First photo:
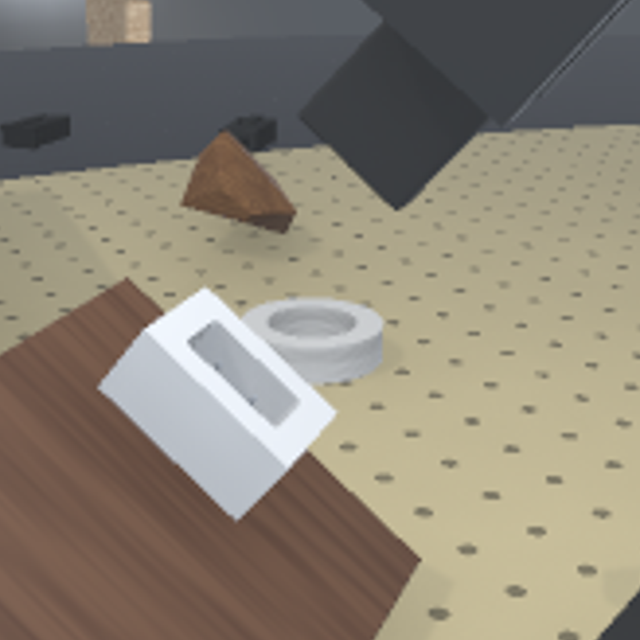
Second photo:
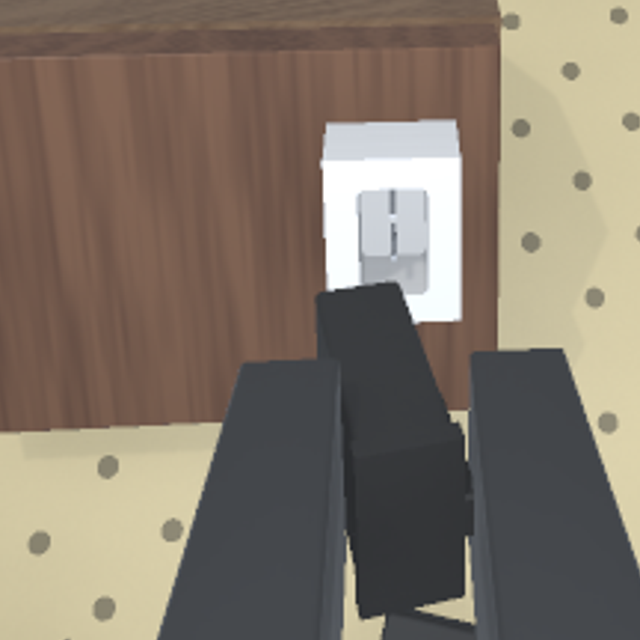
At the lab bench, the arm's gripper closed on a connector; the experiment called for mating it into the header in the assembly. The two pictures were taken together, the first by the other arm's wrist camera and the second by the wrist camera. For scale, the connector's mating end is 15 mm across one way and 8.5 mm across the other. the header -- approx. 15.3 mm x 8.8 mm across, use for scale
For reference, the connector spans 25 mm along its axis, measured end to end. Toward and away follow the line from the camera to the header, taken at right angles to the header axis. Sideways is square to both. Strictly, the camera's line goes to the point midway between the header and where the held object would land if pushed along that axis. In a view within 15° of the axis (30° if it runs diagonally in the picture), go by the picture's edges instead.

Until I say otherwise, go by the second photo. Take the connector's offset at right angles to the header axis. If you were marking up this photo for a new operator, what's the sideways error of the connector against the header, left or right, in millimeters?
Left, 3.6 mm
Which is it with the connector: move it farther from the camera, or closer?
Move it farther from the camera, 6.4 mm.
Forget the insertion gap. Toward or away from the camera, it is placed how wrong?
Too much toward the camera
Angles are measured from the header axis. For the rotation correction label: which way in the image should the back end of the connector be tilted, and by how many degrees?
Left, 11.3°
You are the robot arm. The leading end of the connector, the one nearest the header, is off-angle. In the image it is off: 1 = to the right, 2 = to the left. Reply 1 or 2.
2
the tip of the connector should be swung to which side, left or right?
right
